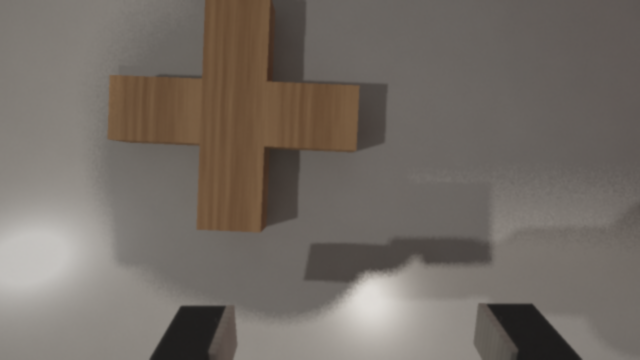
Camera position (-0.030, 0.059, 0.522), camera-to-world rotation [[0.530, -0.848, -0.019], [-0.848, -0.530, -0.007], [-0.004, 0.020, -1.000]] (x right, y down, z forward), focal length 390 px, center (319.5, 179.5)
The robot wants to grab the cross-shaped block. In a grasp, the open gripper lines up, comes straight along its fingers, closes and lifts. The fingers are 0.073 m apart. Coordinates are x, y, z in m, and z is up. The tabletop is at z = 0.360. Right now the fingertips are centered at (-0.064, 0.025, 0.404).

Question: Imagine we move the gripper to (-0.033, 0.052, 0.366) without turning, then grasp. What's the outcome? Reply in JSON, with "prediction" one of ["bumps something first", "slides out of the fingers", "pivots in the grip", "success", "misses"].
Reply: {"prediction": "bumps something first"}

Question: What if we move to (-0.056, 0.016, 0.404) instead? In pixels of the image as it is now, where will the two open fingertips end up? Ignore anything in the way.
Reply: (275, 319) and (514, 317)

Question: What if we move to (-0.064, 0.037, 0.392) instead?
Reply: (213, 292) and (431, 291)
